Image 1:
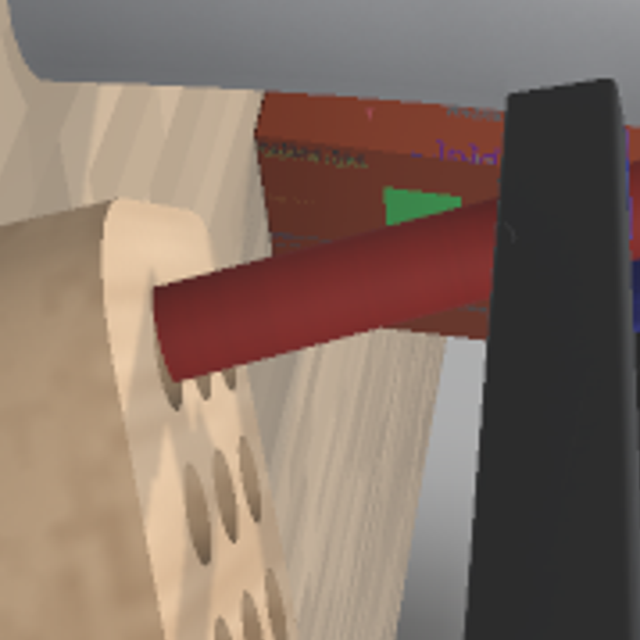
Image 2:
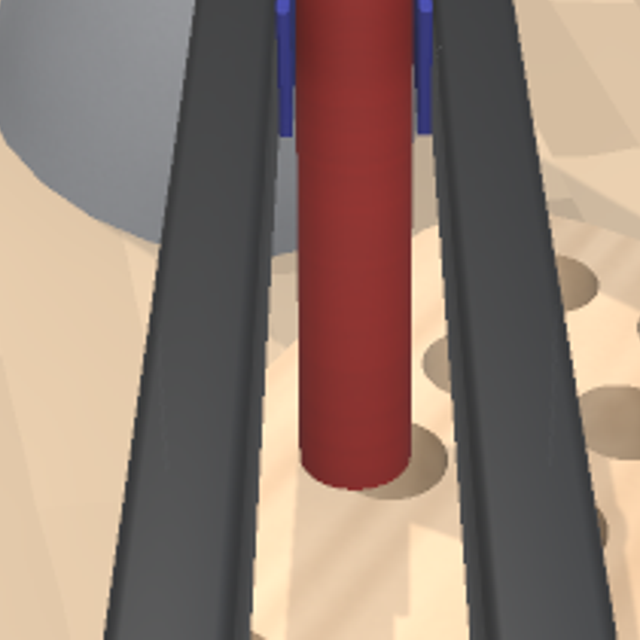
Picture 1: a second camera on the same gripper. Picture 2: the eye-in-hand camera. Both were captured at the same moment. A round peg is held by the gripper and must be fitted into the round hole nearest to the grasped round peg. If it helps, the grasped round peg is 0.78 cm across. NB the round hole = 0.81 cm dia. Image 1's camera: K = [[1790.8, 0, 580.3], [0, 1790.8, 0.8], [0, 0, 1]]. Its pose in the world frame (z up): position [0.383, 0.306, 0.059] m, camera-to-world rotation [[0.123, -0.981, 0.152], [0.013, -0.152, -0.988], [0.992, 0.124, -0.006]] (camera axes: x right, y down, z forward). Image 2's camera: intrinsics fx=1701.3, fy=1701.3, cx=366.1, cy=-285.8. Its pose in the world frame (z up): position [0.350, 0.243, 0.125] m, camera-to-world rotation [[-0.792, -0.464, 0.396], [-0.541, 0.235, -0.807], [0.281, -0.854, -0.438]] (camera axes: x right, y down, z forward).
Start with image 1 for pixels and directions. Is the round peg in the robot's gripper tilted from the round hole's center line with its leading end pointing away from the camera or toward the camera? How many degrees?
Toward, 4°
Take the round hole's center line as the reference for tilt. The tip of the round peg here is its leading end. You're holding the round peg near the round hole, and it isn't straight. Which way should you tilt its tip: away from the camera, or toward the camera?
away
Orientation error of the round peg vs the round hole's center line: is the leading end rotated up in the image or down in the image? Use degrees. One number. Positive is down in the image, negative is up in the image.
2
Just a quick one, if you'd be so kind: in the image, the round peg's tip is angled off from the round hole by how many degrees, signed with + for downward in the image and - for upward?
+2°
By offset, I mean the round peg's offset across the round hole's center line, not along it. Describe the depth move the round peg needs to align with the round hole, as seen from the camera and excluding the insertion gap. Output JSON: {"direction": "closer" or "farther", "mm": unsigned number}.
{"direction": "farther", "mm": 1.3}
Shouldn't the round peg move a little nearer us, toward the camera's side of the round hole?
No
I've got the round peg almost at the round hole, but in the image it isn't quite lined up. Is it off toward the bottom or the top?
top
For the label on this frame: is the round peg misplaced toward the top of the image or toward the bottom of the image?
Top
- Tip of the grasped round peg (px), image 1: (164, 334)
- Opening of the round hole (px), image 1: (168, 360)
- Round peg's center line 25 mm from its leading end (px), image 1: (468, 254)
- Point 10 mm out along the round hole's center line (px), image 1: (290, 332)
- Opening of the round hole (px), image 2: (390, 458)
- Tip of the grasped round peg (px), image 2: (355, 453)
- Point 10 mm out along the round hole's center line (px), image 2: (389, 336)
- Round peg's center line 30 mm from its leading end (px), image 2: (354, 53)
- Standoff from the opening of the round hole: 0.4 mm
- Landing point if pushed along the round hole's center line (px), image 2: (355, 458)
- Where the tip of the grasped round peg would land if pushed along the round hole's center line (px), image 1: (159, 336)
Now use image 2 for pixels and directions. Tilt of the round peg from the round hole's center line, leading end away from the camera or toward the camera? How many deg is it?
Toward, 4°
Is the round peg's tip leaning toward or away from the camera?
It's leaning toward the camera.
